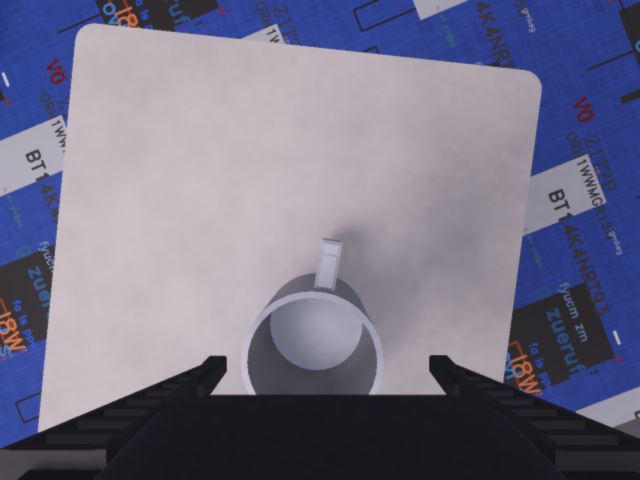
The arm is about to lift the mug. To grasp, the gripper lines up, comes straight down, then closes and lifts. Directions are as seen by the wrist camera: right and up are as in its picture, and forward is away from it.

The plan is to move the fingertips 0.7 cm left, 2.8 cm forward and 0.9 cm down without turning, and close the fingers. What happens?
The fingers miss it, and close on air.
